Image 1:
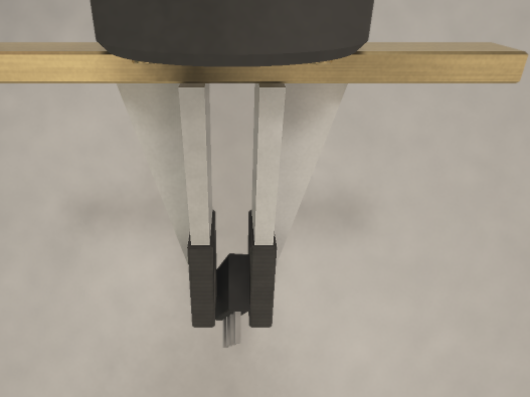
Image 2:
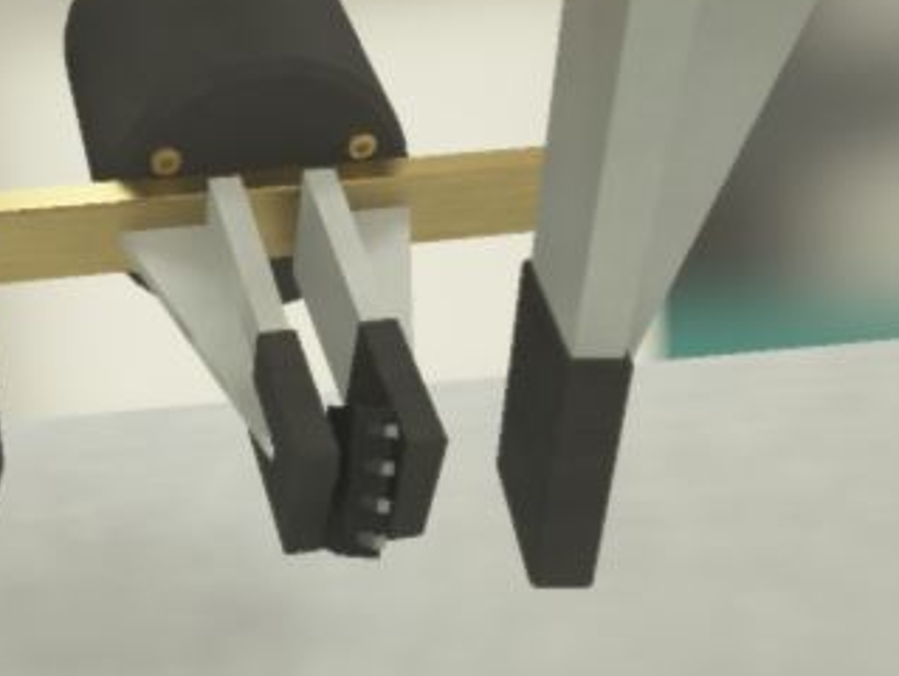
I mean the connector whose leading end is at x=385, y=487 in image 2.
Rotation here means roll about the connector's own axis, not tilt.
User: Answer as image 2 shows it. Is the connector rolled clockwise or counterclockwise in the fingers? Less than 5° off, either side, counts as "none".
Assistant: clockwise

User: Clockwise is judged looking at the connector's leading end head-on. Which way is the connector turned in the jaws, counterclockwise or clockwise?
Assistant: clockwise

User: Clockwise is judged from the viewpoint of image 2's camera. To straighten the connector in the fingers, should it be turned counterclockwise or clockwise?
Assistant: counterclockwise
